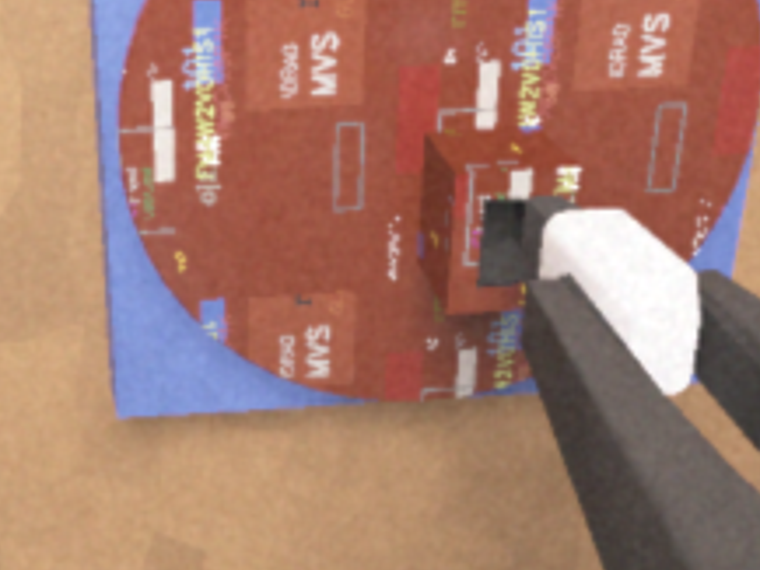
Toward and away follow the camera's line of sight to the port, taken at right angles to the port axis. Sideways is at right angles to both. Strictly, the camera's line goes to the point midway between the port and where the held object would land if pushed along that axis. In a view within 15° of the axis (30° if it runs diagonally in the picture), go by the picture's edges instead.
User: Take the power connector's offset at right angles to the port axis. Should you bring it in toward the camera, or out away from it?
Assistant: Out away from it

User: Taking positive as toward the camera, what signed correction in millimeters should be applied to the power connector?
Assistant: -2 mm

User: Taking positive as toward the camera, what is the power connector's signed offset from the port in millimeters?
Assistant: +2 mm

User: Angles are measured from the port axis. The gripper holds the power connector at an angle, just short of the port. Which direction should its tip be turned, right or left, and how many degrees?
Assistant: Right, 3 degrees

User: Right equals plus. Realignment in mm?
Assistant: -6 mm

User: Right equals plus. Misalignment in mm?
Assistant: 6 mm
